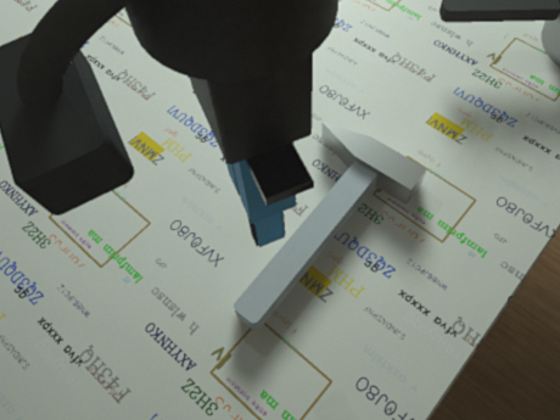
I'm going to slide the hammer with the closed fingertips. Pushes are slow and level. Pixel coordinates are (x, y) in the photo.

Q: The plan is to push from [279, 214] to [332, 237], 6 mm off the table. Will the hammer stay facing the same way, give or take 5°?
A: No.
